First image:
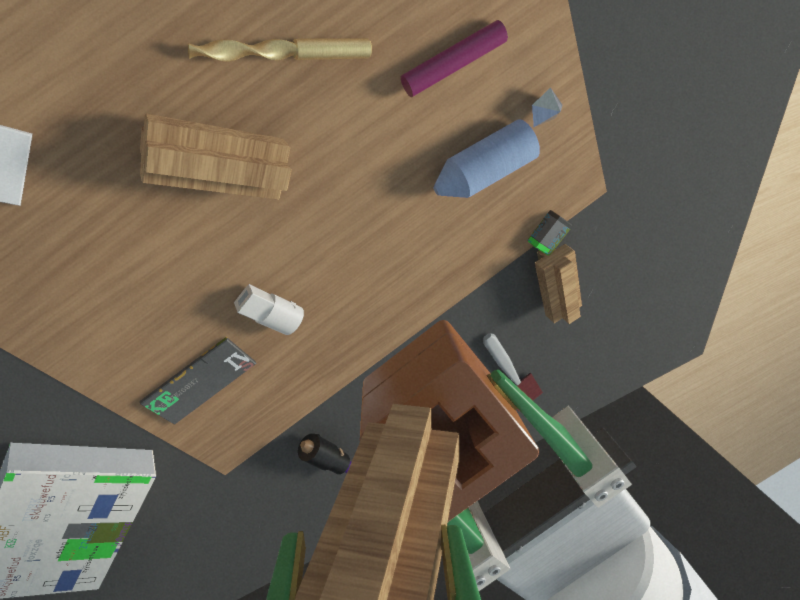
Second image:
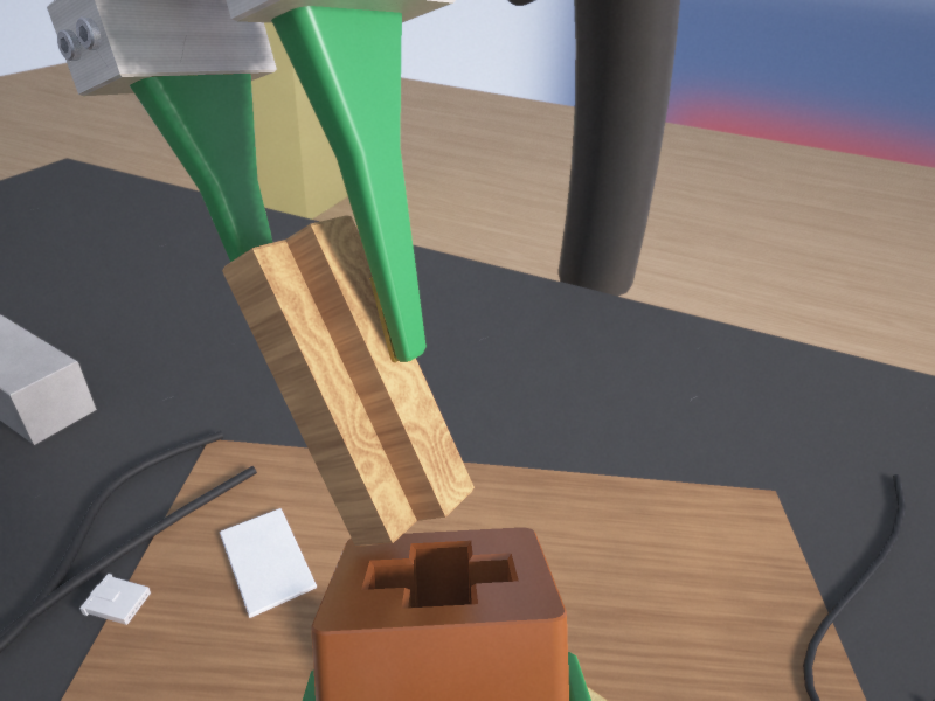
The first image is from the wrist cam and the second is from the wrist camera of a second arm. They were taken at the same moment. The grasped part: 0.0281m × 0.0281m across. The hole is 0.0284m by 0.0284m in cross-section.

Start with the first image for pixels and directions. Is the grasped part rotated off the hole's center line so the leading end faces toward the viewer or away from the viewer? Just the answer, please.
Toward
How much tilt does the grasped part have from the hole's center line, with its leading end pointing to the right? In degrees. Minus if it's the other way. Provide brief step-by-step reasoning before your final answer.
Leading end at (413, 440)
50 mm back along its center line: (369, 589)
If it were straight, that would be at (429, 550)
The difference has a component of 69.0 px to the left
At about 4.43 px/mm, that's 69.0 / 4.43 = 15.6 mm
Its tail end leans asin(15.6 / 50) = 18° that way, so its leading end points to the right
So: 18
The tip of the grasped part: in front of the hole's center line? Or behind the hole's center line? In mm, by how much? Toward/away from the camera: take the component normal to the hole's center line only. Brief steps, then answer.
The first image: leading end at (413, 440), hole at (450, 446)
The second image: leading end at (414, 510), hole at (440, 570)
Let g be the gap along the axis, d the offset away from the first image's camera, and s the offset to the right in the first image
s ≈ -11.1 mm
In the first image it looks -4.7 mm out along the axis: 0.5 g + 0.87 d + 0.05 s = -4.7
In the second image it looks 13.0 mm out along the axis: 0.92 g - 0.35 d - 0.19 s = 13.0
Solving: g = 8.2 mm, d = -9.5 mm
So: 9.5 mm in front
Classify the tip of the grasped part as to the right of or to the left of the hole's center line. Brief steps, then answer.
Leading end at (413, 440), hole at (450, 446)
Gap along the axis ≈ 8.3 mm
Pushed straight in, it lands at (411, 428)
Its miss has a component of 33.8 px to the left
Scale that way ≈ 3.05 px/mm
Offset = 33.8 / 3.05 = 11.1 mm
So: Left
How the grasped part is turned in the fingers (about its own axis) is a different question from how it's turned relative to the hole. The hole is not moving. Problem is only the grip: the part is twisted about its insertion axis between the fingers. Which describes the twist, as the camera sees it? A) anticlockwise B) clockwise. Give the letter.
A
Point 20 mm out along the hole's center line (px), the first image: (459, 480)
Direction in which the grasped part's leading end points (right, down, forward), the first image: [0.22, -0.46, 0.86]
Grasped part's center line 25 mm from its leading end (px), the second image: (367, 410)
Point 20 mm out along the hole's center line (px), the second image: (436, 474)
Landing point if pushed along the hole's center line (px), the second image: (416, 546)
